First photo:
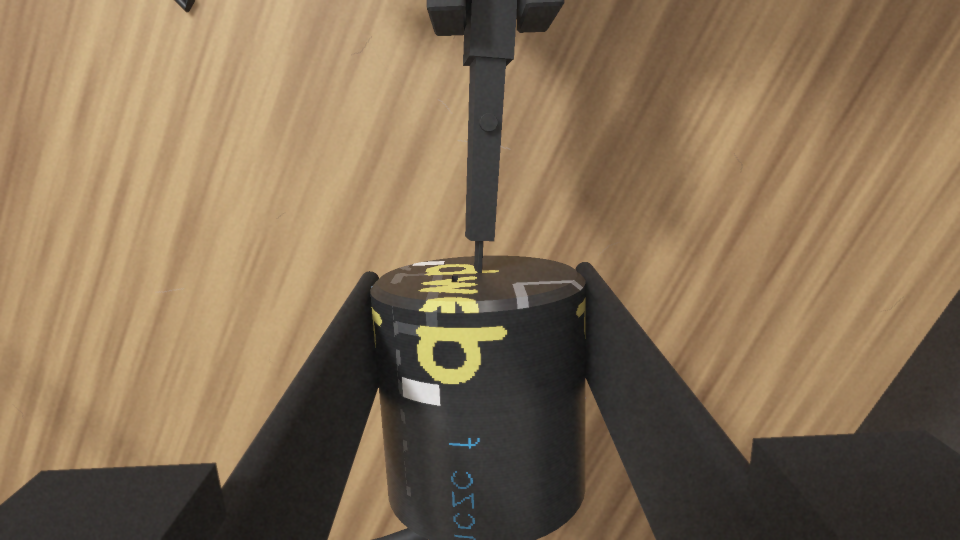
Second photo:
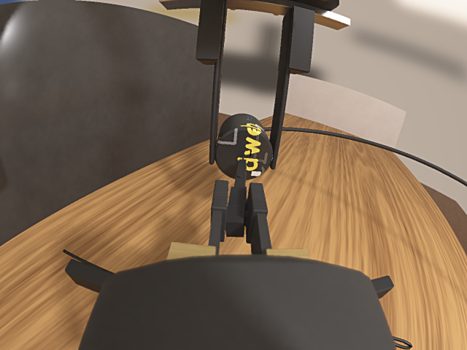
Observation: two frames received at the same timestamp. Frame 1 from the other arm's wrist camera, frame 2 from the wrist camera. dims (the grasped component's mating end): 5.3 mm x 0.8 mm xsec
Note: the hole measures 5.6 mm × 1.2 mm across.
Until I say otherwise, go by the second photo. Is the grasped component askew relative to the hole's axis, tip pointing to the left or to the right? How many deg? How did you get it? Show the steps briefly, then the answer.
Tip at (243, 159)
50 mm back along its center line: (237, 208)
If it were straight, that would be at (247, 205)
The difference has a component of 10.0 px to the left
At about 2.1 px/mm, that's 10.0 / 2.1 = 4.8 mm
Its rear end leans asin(4.8 / 50) = 6° that way, so its tip points to the right
Final answer: 6° right
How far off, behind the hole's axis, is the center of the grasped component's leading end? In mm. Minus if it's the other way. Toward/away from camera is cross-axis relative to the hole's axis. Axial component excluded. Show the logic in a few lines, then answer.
The second photo: tip at (243, 159), hole at (250, 153)
The first photo: tip at (477, 270), hole at (454, 278)
Let g be the gap along the axis, d the offset away from the second photo's camera, and s the offset to the right in the second photo
s ≈ -5.4 mm
In the second photo it looks 3.3 mm out along the axis: 0.42 g + 0.91 d + 0.04 s = 3.3
In the first photo it looks 1.3 mm out along the axis: 0.97 g + 0.22 d - 0.04 s = 1.3
Solving: g = 0.3 mm, d = 3.7 mm
Final answer: +3.7
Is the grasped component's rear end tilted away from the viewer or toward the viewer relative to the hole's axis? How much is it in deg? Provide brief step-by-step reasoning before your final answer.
If it were straight, the grasped component would be seen about 26° from end-on
It's seen about 28° from end-on
Its rear end leans 28 - 26 = 2° away from the viewer, so its tip points toward the viewer
Final answer: 2° away
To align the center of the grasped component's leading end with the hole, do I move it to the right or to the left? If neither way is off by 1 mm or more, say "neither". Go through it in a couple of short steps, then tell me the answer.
Tip at (243, 159), hole at (250, 153)
Gap along the axis ≈ 0.3 mm
Pushed straight in, it lands at (243, 159)
Its miss has a component of 7.9 px to the left
Scale that way ≈ 1.46 px/mm
Offset = 7.9 / 1.46 = 5.4 mm
Final answer: right
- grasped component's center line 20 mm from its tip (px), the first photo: (482, 166)
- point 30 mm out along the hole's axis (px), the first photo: (445, 112)
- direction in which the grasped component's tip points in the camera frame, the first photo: [-0.05, 0.98, 0.17]
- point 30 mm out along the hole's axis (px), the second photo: (254, 175)
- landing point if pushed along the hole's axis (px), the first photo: (477, 272)
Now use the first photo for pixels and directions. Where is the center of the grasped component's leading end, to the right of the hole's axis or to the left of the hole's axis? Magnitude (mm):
4.5 mm right
